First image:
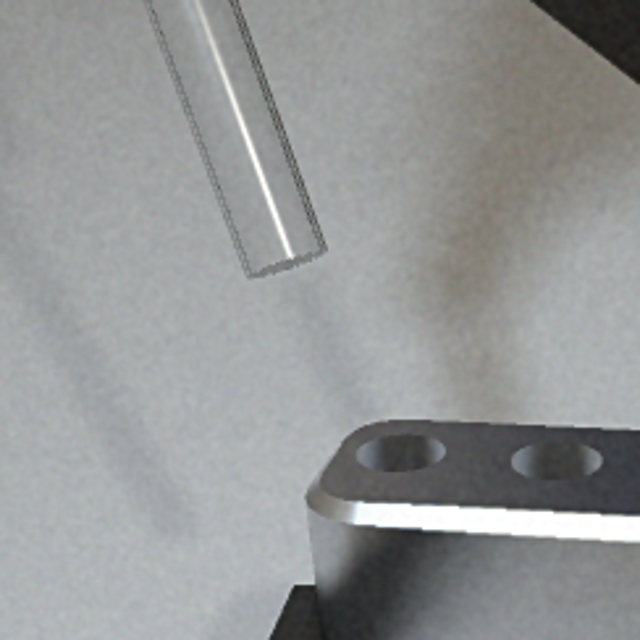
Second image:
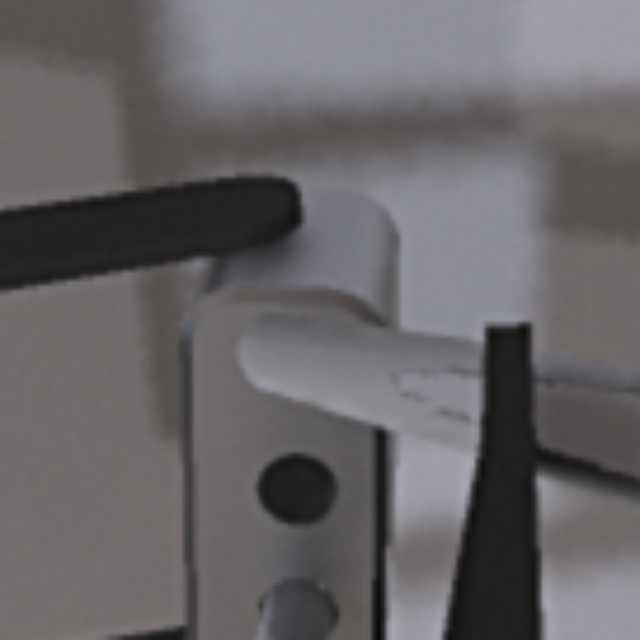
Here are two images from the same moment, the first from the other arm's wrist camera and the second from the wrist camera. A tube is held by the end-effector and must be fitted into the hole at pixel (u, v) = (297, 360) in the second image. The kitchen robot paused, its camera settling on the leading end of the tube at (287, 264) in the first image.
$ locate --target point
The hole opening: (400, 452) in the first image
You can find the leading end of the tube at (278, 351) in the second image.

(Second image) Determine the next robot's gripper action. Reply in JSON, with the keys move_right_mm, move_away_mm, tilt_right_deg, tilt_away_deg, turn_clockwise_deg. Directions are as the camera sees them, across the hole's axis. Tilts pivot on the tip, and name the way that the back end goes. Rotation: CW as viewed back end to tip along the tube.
{"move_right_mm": 2.6, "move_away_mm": 11.0, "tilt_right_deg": -12, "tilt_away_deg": 24, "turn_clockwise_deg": 0}
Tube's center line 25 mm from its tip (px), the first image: (204, 39)
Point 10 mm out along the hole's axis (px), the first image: (394, 374)
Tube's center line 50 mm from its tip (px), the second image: (378, 375)
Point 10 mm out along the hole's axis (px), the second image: (291, 392)
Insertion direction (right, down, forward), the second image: [-0.03, -0.41, 0.91]
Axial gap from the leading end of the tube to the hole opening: 0.0228 m
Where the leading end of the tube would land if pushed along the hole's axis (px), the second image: (293, 280)
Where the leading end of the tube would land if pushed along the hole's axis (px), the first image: (309, 450)

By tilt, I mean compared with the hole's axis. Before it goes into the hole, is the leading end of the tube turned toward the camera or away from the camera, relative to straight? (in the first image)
toward

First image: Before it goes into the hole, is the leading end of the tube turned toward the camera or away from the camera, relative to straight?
toward
